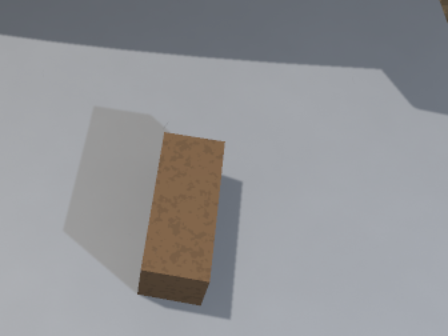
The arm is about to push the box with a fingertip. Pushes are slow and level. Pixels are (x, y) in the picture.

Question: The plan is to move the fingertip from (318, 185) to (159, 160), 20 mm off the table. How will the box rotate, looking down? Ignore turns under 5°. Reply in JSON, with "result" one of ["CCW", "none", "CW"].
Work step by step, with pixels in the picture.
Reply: In the picture, it goes mostly left.
The center of mass is at (181, 216). Projected to the push's height, it's at (183, 211).
The push's line passes above the center of mass.
Pushing left, above the center of mass, turns it counterclockwise.
Answer: {"result": "CCW"}
